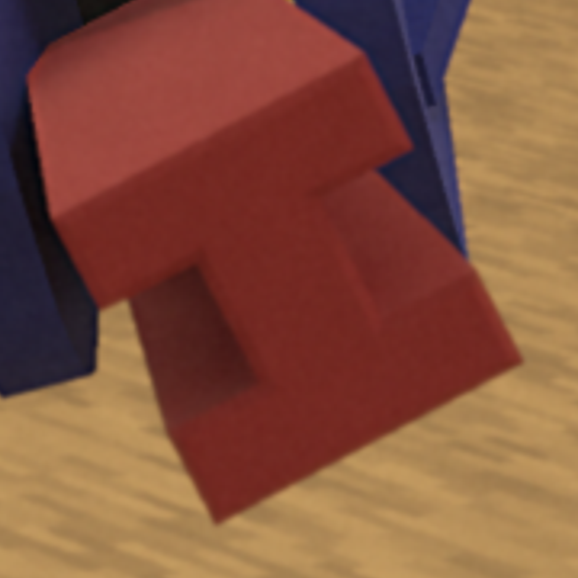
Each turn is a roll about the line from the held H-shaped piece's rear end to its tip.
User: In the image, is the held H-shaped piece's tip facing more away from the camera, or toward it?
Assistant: Toward

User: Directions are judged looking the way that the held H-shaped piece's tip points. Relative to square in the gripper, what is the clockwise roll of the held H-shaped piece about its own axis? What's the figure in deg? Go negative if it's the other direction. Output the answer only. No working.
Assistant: 13
